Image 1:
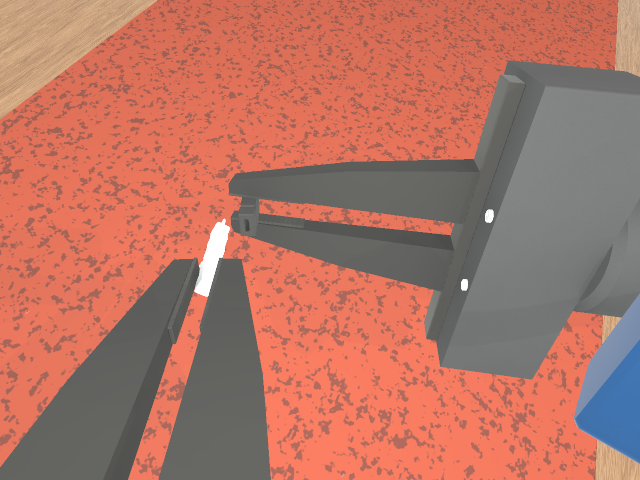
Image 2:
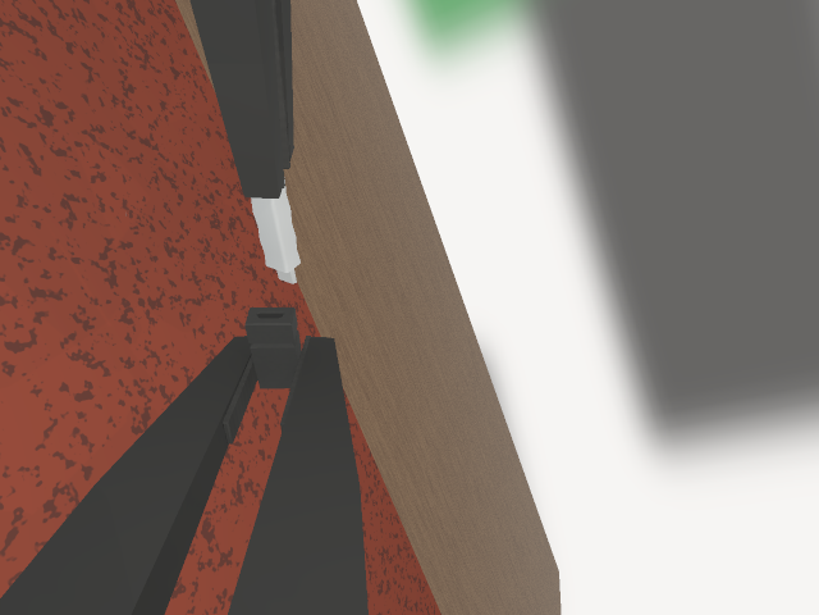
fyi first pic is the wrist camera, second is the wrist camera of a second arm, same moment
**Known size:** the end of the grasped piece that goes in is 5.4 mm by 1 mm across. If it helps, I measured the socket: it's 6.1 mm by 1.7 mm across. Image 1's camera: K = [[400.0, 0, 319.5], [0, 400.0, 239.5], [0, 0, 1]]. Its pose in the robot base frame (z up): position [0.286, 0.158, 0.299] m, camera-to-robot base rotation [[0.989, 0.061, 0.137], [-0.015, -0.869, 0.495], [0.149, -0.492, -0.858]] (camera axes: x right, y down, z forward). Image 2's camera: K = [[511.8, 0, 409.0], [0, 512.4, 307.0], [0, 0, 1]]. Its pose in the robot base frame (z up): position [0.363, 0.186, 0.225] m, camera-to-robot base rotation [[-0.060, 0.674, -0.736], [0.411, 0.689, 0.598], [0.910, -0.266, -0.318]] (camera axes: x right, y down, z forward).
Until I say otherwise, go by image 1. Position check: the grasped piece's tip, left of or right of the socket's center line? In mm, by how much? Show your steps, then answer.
Tip at [222, 223], socket at [246, 225]
Gap along the axis ≈ 3.1 mm
Pushed straight in, it lands at [223, 219]
Its miss has a component of 24.2 px left
Scale that way ≈ 2.51 px/mm
Offset = 24.2 / 2.51 = 9.6 mm
=> Left, 9.6 mm
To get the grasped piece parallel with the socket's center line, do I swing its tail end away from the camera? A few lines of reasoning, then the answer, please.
Tip at [222, 223]
30 mm back along its center line: [208, 273]
If it were straight, that would be at [208, 270]
The difference has a component of 3.1 px away from the camera
At about 2.28 px/mm, that's 3.1 / 2.28 = 1.4 mm
Its tail end leans asin(1.4 / 30) = 3° that way, so its tip points toward the camera
=> No
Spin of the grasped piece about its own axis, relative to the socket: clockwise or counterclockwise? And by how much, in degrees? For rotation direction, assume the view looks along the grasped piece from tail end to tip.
Clockwise, 32°
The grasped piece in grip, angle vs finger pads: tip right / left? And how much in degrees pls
0°
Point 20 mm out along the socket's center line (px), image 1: [241, 254]
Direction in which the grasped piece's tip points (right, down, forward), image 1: [-0.04, -0.60, 0.80]
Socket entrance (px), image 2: [270, 315]
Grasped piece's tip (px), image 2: [287, 280]
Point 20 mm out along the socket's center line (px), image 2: [256, 242]
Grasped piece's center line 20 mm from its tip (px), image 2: [271, 207]
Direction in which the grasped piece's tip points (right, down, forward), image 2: [0.02, 0.76, 0.65]
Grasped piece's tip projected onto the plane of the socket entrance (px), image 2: [288, 290]
